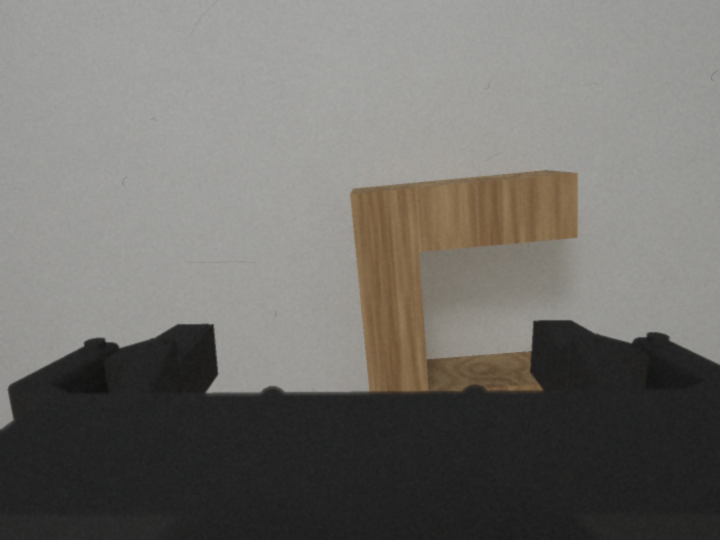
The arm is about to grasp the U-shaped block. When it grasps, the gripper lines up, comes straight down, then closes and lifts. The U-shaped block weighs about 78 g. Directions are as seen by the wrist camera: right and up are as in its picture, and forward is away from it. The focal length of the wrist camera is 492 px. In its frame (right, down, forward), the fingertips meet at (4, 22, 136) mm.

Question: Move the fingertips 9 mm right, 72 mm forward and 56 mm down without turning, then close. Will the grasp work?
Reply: No.

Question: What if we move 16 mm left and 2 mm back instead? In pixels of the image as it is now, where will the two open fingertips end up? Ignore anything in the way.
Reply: (156, 350) and (475, 347)

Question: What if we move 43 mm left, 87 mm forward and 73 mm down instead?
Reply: (177, 478) and (368, 478)

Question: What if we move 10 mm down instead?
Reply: (216, 384) and (531, 381)
